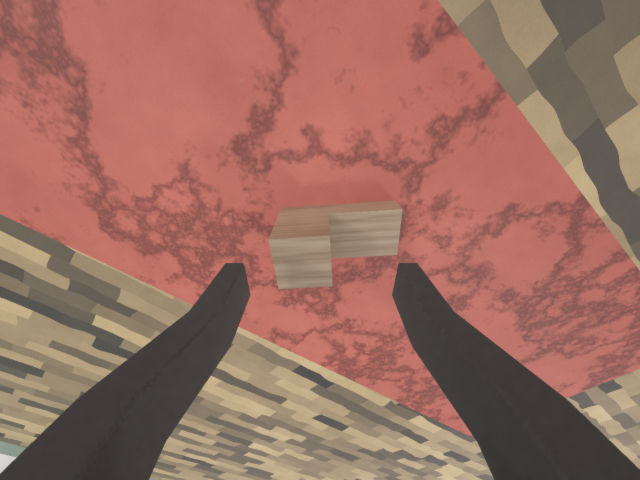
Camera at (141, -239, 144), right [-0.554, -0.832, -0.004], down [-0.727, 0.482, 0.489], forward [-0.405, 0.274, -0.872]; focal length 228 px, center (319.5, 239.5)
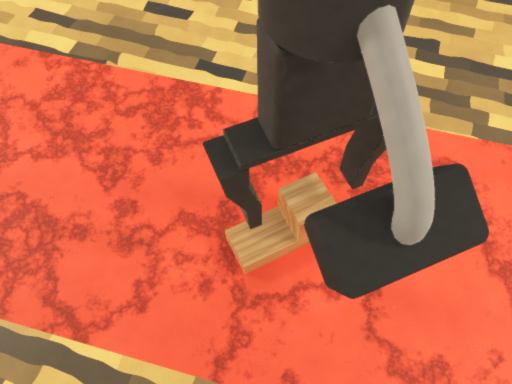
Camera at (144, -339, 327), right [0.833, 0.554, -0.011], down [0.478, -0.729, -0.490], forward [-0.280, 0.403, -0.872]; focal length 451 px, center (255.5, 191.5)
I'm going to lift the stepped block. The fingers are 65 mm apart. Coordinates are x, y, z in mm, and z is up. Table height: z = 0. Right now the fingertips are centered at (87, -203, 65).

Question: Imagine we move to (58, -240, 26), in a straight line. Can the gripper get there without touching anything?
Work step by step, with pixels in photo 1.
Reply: Path of the gripper's tip: (321, 280) to (398, 242)
Height above the table: 65 mm to 26 mm
After 34 mm, a finger hits the stepped block at (294, 270).
Answer: No

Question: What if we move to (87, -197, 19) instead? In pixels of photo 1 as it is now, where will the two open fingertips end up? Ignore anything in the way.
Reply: (260, 237) and (364, 237)

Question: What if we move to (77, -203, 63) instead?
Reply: (263, 291) and (402, 291)

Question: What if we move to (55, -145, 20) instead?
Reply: (234, 303) and (322, 303)

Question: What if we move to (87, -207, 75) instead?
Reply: (247, 292) and (410, 292)
